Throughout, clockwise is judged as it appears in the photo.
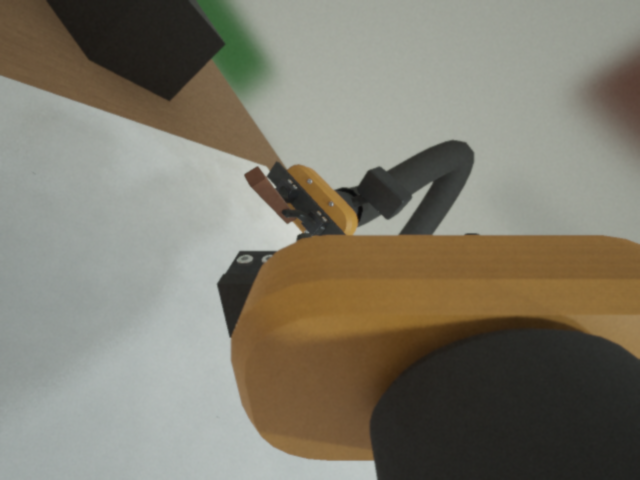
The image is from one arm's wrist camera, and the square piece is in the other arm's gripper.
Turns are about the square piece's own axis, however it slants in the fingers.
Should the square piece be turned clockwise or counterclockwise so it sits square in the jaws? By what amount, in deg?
9 degrees counterclockwise
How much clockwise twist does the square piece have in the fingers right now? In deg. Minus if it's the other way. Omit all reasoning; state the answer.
9
